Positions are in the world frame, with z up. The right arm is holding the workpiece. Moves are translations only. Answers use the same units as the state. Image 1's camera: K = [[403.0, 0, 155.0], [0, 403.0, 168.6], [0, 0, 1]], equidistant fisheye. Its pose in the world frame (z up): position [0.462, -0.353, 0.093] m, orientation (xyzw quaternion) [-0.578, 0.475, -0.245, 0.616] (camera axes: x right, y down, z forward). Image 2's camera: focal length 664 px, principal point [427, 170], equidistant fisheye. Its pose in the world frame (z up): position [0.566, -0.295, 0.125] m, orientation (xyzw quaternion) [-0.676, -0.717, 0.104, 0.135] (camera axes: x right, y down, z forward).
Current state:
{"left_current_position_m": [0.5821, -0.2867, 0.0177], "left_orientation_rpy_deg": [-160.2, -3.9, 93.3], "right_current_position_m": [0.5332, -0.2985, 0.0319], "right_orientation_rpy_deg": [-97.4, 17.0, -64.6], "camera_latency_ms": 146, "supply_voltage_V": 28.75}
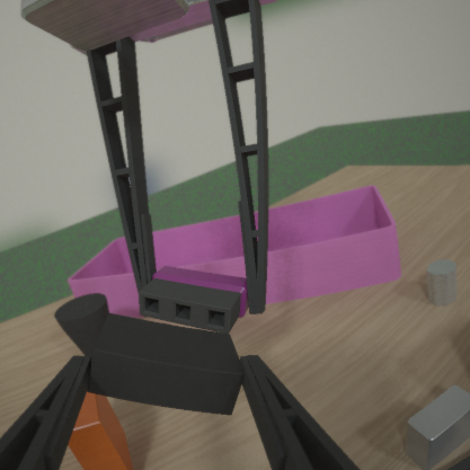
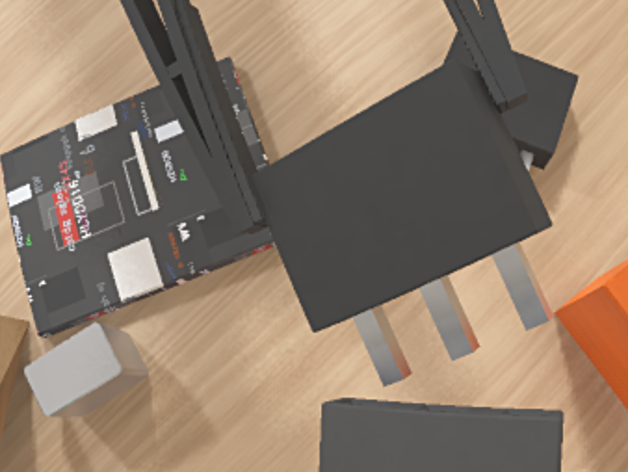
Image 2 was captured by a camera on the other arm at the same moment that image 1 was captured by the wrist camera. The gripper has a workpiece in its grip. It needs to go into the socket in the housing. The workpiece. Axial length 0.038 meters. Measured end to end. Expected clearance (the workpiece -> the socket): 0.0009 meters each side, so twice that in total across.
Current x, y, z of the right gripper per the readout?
[0.5332, -0.2985, 0.0319]

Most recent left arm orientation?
[-160.2, -3.9, 93.3]
